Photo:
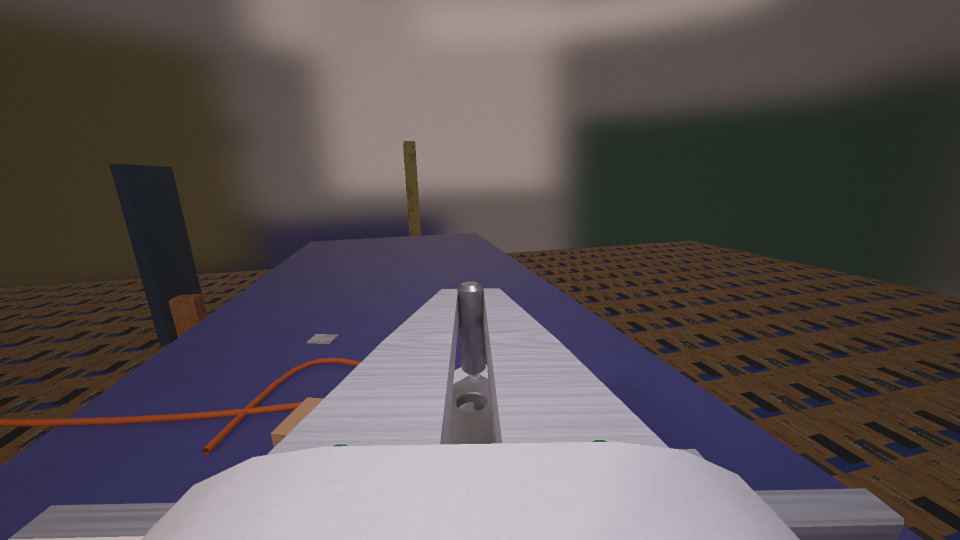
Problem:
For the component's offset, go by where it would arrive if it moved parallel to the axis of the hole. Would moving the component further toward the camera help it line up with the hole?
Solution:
Yes
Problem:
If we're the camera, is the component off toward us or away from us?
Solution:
away from us
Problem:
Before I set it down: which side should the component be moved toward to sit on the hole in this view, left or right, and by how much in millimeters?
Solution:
Left, 1 millimeter
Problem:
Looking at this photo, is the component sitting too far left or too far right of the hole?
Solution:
It's sitting too far right.
